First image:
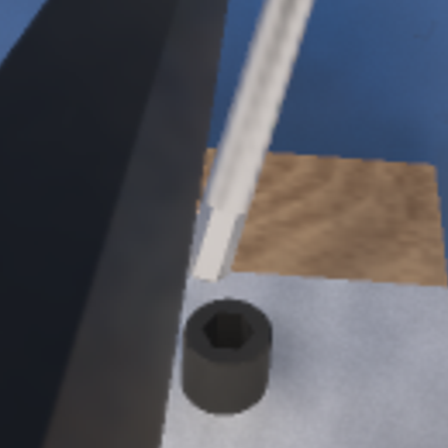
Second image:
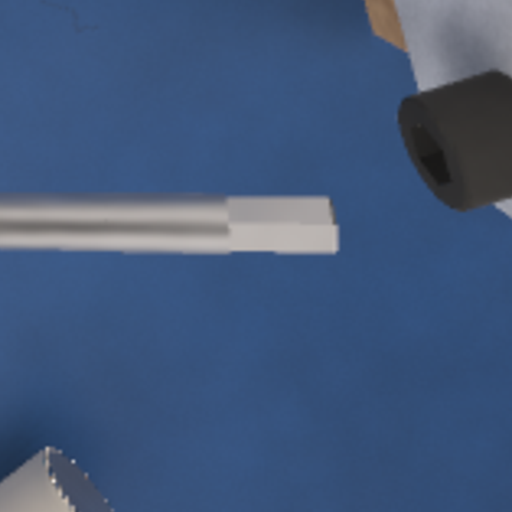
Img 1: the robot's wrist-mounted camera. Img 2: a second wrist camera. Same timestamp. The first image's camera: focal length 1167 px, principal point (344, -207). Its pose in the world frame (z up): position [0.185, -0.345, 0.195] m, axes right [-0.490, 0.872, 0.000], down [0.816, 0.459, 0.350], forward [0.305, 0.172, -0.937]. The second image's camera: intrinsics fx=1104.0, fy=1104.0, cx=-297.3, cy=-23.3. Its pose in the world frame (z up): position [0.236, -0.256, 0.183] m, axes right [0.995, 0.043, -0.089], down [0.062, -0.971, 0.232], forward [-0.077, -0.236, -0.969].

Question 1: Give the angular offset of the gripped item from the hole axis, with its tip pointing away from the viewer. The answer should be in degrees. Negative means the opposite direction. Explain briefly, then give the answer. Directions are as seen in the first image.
If it were straight, the gripped item would be seen about 47° from end-on
It's seen about 63° from end-on
Its tail end leans 63 - 47 = 16° away from the viewer, so its tip points toward the viewer
Final answer: -16
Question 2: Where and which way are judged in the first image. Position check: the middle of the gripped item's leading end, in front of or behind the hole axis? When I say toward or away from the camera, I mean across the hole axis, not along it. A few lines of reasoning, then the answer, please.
The first image: tip at (204, 271), hole at (228, 330)
The second image: tip at (333, 225), hole at (430, 154)
Let g be the gap along the axis, d the offset away from the first image's camera, and s the offset to the right in the first image
s ≈ -3.8 mm
In the first image it looks 7.0 mm out along the axis: 0.7 g + 0.71 d + 0.01 s = 7.0
In the second image it looks 10.9 mm out along the axis: 0.95 g + 0.29 d - 0.15 s = 10.9
Solving: g = 11.2 mm, d = -1.2 mm
Final answer: In front
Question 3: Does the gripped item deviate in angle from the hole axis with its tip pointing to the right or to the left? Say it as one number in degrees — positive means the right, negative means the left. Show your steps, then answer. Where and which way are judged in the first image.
Tip at (204, 271)
30 mm back along its center line: (270, 61)
If it were straight, that would be at (217, 81)
The difference has a component of 52.1 px to the right
At about 7.82 px/mm, that's 52.1 / 7.82 = 6.7 mm
Its tail end leans asin(6.7 / 30) = 13° that way, so its tip points to the left
Final answer: -13
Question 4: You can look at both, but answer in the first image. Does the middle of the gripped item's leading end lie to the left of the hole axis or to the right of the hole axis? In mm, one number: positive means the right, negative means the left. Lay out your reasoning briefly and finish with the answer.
Tip at (204, 271), hole at (228, 330)
Gap along the axis ≈ 11.4 mm
Pushed straight in, it lands at (200, 337)
Its miss has a component of 27.4 px to the left
Scale that way ≈ 7.29 px/mm
Offset = 27.4 / 7.29 = 3.8 mm
Final answer: -3.8
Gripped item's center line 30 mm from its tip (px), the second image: (34, 220)
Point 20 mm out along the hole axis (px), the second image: (234, 213)
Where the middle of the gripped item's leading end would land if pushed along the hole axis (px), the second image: (447, 192)
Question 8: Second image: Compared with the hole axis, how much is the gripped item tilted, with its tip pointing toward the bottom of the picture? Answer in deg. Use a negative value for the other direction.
+18
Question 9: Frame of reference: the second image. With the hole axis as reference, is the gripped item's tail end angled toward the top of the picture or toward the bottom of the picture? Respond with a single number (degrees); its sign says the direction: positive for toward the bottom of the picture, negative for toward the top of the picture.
-18
